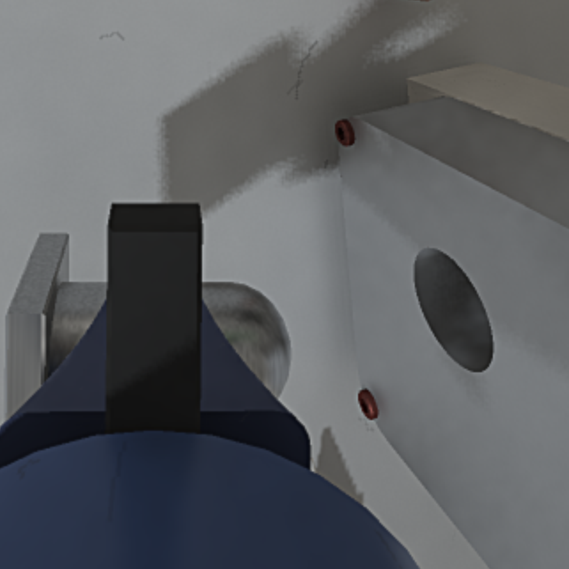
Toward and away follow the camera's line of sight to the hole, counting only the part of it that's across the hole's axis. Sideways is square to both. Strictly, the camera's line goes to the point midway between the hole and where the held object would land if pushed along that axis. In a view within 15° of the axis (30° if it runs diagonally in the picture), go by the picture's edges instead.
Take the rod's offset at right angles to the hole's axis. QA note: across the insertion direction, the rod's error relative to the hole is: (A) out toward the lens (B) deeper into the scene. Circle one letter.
A
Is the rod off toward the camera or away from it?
toward
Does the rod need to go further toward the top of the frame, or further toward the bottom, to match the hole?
Further toward the bottom
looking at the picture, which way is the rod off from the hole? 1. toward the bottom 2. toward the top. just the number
2
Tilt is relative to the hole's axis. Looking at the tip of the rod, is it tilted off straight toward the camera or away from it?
Toward
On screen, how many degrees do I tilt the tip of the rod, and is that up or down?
16°, up
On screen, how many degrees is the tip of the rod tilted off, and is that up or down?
16°, down
